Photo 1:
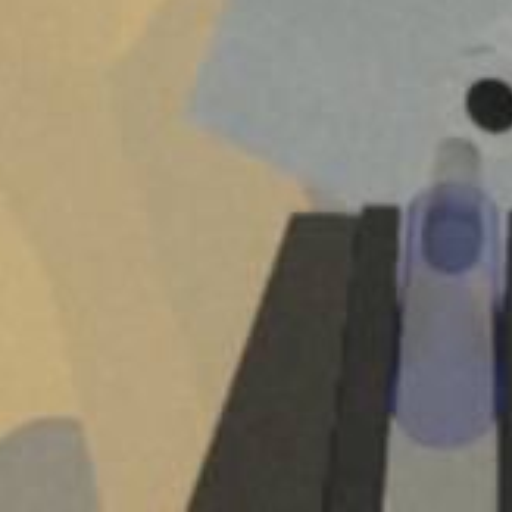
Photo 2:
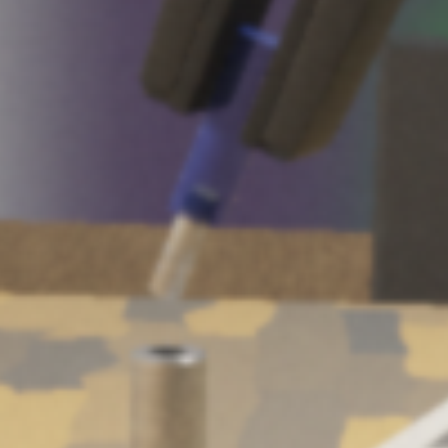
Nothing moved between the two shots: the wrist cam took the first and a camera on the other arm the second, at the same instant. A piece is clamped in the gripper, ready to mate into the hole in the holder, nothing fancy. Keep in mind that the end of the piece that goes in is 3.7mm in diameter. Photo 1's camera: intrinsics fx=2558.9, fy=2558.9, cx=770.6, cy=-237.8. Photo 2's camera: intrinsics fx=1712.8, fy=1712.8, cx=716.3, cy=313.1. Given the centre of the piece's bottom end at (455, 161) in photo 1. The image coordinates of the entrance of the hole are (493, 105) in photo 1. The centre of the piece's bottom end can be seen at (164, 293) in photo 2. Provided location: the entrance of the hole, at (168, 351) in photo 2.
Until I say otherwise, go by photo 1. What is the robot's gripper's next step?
Swing the piece's back end 20.9° left, pivoting on its leading end. Shift the piece 0.1 cm up in the image. Then guide it straight in.
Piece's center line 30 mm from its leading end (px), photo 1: (446, 384)
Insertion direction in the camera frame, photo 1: [0.26, -0.22, 0.94]
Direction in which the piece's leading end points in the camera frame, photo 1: [-0.10, -0.26, 0.96]
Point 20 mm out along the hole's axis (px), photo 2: (170, 179)
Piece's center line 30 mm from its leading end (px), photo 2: (261, 52)
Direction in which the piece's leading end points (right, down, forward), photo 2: [-0.42, 0.88, 0.21]
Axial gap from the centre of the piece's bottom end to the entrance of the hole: 0.7 cm
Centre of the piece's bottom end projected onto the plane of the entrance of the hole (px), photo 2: (164, 353)
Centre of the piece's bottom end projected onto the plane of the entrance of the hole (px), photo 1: (493, 123)
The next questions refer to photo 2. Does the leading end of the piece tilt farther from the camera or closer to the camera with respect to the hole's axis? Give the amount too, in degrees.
Farther, 8.4°
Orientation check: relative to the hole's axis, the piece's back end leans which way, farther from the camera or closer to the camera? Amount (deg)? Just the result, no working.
Closer, 8.4°
